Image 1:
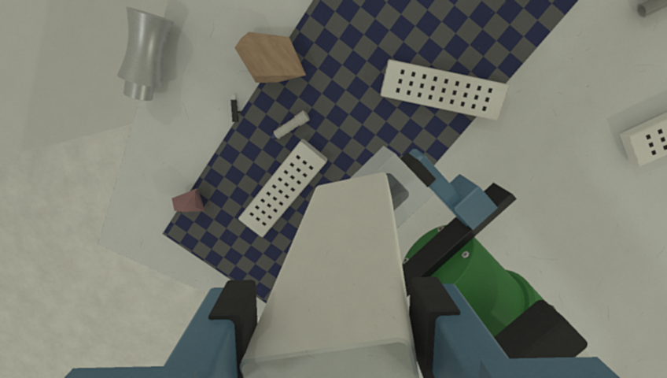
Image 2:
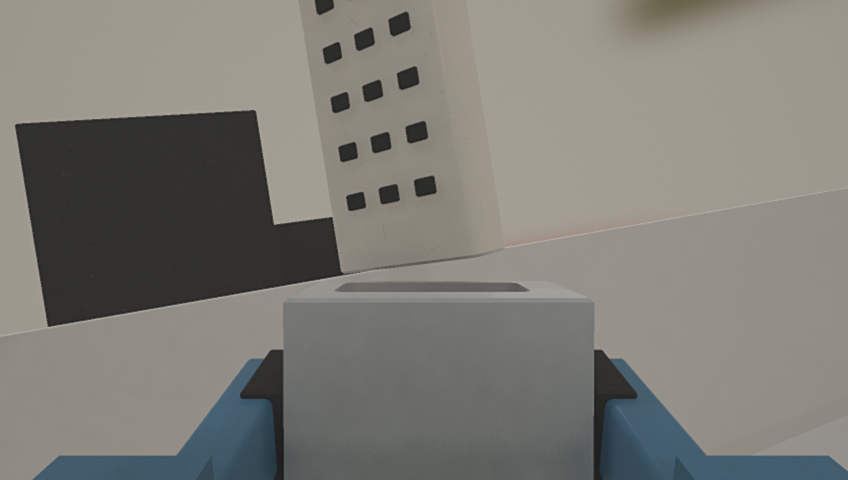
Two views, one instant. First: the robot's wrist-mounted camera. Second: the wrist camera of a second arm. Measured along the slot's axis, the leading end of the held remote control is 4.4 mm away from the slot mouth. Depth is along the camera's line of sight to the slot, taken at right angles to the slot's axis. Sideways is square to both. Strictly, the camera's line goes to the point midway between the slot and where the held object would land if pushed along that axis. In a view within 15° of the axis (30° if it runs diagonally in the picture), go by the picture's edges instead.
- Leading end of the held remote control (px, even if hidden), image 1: [353, 194]
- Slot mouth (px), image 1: [373, 207]
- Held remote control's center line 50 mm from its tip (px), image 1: [348, 232]
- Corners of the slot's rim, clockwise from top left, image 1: [336, 220], [388, 170], [411, 194], [359, 242]
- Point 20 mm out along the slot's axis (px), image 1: [379, 217]
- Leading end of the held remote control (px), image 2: [421, 262]
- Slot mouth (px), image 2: [431, 286]
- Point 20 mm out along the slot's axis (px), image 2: [431, 194]
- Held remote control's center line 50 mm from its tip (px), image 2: [389, 61]
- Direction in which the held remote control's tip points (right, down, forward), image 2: [0.16, 0.99, 0.01]
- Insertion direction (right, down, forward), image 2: [0.00, 1.00, 0.02]
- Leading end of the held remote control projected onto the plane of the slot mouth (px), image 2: [421, 280]
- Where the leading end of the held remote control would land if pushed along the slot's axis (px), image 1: [352, 192]
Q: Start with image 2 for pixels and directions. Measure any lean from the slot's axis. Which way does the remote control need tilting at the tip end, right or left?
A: Left
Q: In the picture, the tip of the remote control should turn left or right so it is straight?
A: left
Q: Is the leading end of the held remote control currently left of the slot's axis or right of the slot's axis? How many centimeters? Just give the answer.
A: Left, 0.23 cm
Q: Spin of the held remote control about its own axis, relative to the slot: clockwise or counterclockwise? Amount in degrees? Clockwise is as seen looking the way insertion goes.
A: Clockwise, 31°
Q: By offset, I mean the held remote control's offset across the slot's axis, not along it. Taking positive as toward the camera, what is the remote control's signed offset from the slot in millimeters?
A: -14.5 mm
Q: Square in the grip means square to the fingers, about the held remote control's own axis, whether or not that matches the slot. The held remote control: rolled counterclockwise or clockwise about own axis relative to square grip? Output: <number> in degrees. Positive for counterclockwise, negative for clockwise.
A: 14
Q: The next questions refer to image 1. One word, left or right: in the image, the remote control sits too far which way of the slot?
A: left
